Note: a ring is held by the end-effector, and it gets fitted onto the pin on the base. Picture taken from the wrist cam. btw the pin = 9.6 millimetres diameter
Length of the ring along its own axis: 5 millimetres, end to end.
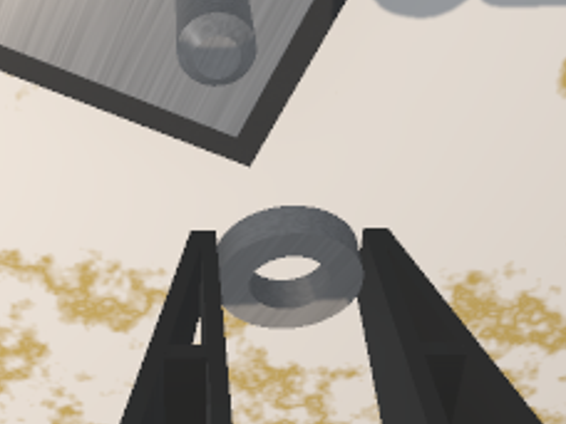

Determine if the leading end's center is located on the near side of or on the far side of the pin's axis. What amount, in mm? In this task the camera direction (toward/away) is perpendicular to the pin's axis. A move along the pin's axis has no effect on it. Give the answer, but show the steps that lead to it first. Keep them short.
Leading end at x=285, y=254, pin at x=217, y=57
Gap along the axis ≈ 4.1 mm
Pushed straight on, it lands at x=283, y=235
Its miss has a component of 185.0 px to the far side
Scale that way ≈ 6.8 px/mm
Offset = 185.0 / 6.8 = 27.2 mm
=> Far side, 27.2 mm
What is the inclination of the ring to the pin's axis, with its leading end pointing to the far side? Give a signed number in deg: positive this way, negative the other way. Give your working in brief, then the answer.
Leading end at x=285, y=254
10 mm back along its center line: x=293, y=314
If it were straight, that would be at x=293, y=303
The difference has a component of 11.9 px to the far side
At about 6.16 px/mm, that's 11.9 / 6.16 = 1.9 mm
Its rear end leans asin(1.9 / 10) = 11° that way, so its leading end points to the near side
=> -11
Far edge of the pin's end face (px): x=220, y=78
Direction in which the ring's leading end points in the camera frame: [-0.03, -0.76, 0.65]
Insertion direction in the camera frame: [-0.01, -0.62, 0.78]
